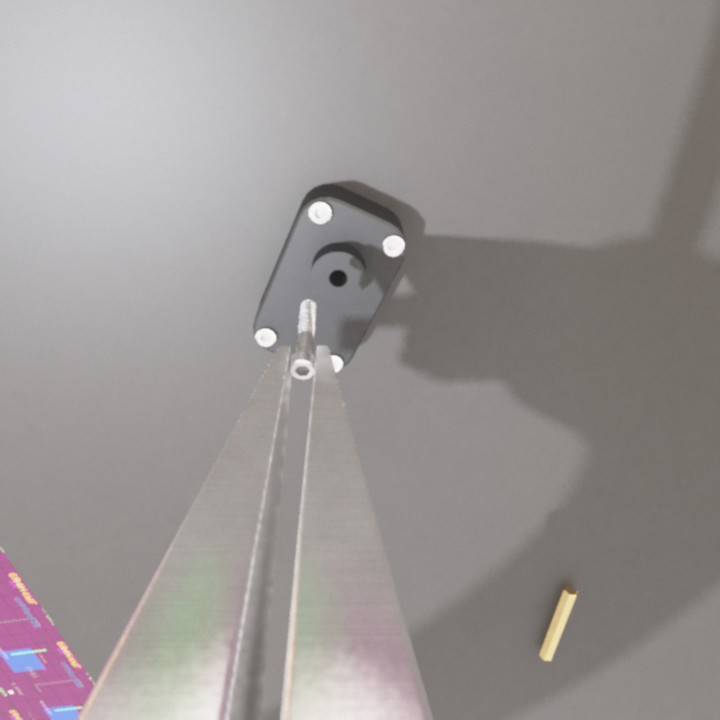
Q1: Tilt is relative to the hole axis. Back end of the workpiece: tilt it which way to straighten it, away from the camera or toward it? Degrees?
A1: Toward the camera, 15°

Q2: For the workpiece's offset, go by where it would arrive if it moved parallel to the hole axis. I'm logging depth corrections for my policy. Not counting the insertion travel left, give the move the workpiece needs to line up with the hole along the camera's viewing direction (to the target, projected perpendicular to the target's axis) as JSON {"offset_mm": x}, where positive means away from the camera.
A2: {"offset_mm": 3}

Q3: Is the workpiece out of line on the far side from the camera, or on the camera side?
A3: On the camera side, 3 mm.

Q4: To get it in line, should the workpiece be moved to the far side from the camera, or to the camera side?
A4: To the far side from the camera, 3 mm.

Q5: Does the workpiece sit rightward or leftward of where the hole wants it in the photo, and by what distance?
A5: Leftward, 7 mm
